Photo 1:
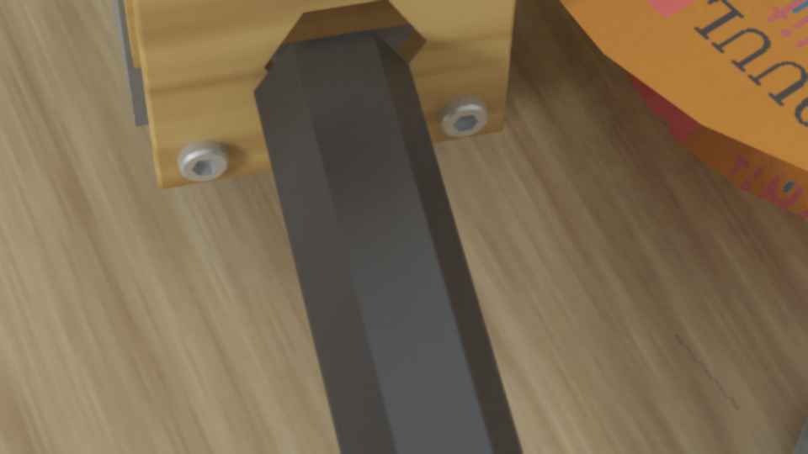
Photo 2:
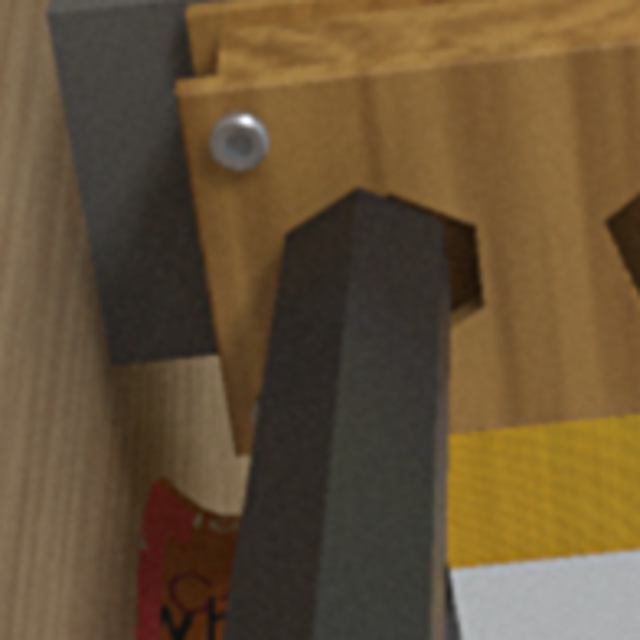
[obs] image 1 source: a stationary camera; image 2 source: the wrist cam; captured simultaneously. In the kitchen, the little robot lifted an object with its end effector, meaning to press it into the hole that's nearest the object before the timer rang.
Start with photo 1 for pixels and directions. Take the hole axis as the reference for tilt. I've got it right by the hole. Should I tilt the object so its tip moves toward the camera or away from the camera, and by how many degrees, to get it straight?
Tip away from the camera, 3°
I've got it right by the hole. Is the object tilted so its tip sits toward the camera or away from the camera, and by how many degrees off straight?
Tip toward the camera, 3°
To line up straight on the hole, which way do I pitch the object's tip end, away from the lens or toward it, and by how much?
Away from the lens, 3°
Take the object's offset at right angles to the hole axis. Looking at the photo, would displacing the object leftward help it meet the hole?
No
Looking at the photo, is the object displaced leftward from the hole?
Yes
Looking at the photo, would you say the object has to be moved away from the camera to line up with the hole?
No
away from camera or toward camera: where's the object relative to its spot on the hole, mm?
away from camera, 3 mm
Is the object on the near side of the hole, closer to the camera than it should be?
No
